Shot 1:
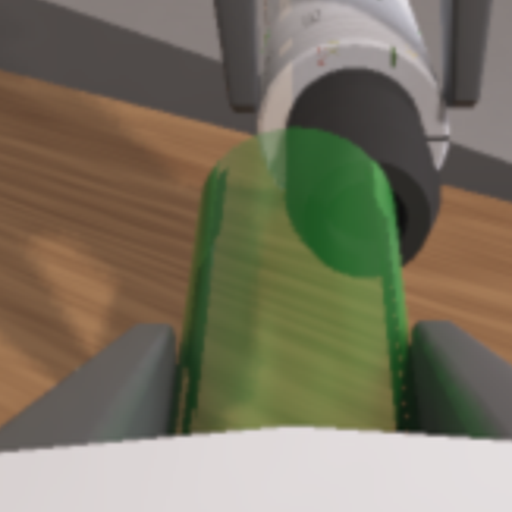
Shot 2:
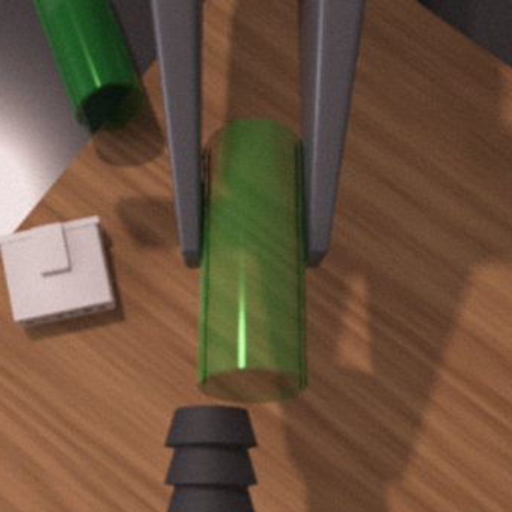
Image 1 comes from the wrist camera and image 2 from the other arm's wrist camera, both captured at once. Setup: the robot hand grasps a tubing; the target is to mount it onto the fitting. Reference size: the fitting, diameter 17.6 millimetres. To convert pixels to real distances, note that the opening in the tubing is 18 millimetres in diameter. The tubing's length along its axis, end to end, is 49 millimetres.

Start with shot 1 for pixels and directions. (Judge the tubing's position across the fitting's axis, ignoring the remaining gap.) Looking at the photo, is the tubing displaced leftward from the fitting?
Yes

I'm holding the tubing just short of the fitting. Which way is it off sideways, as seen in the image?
Left.

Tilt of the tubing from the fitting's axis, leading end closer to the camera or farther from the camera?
Closer

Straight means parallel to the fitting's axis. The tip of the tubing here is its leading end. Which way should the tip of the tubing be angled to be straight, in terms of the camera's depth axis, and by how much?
Away from the camera, 9°

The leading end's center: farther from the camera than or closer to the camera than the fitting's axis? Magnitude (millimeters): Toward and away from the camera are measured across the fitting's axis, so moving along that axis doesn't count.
Closer, 3.2 mm

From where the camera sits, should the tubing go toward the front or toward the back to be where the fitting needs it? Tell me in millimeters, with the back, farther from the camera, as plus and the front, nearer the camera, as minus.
+3.2 mm

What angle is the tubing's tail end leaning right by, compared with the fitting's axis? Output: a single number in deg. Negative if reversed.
-1
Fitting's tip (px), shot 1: (366, 220)
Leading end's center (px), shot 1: (296, 212)
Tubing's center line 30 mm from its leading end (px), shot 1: (294, 402)
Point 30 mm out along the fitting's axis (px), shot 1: (387, 359)
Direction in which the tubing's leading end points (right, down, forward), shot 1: [0.01, -0.46, 0.89]
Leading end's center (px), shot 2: (252, 387)
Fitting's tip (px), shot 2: (211, 410)
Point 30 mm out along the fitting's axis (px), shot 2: (211, 254)
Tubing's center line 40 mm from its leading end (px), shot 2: (252, 195)
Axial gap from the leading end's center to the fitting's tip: 3.8 mm
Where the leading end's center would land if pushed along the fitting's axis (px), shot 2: (252, 408)
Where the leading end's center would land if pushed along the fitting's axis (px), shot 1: (296, 198)
